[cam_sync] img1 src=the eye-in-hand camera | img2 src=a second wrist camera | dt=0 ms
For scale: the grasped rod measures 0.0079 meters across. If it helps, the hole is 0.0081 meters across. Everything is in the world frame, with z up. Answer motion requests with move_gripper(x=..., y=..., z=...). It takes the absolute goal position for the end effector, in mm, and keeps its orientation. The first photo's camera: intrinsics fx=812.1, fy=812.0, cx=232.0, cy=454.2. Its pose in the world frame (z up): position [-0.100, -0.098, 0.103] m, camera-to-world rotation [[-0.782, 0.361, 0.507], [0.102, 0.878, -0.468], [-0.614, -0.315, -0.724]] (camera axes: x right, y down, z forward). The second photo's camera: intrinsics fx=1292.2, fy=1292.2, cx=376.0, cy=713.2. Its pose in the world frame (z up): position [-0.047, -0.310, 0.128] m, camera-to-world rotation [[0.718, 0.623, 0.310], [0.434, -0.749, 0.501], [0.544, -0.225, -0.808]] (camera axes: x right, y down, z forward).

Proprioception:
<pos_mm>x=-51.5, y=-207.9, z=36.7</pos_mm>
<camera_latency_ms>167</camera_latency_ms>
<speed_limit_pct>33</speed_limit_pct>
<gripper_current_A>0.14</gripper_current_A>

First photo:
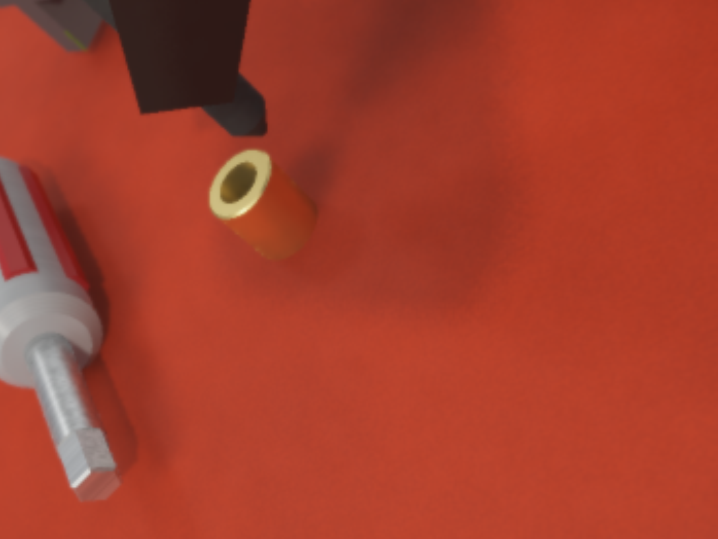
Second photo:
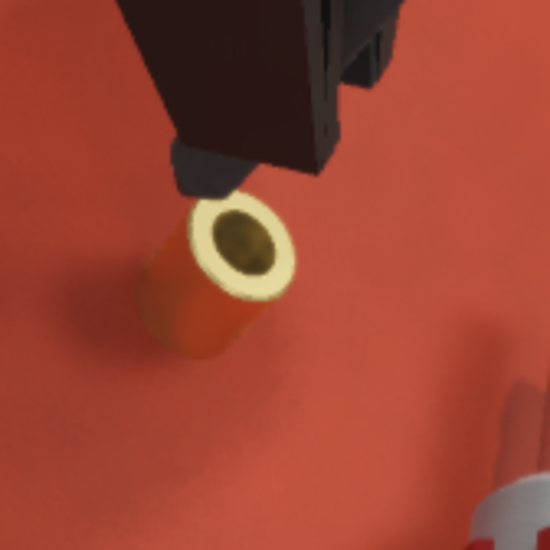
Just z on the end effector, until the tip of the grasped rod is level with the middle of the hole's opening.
move_gripper(x=-51.5, y=-207.9, z=33.8)
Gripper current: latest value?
0.14 A
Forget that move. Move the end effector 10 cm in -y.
move_gripper(x=-51.5, y=-307.9, z=36.7)
